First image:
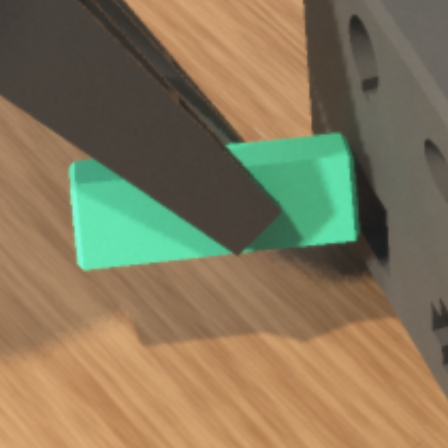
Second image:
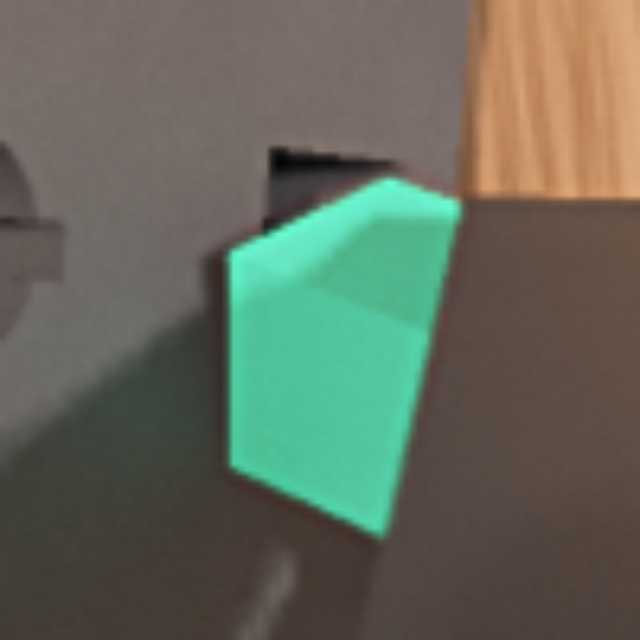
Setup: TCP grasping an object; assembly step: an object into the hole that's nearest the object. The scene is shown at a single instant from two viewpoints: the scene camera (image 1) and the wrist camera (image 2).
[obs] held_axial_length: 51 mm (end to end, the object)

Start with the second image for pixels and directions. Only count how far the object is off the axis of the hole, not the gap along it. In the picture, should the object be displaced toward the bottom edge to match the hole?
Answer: No
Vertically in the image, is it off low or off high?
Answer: Low
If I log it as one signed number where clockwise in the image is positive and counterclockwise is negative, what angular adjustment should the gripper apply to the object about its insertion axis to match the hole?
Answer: 22°
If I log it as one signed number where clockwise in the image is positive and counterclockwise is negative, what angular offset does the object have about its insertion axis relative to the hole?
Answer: -22°
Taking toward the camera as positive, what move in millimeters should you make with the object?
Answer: -6.4 mm
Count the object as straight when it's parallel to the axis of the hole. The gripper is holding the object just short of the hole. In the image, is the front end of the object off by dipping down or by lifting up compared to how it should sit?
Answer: up
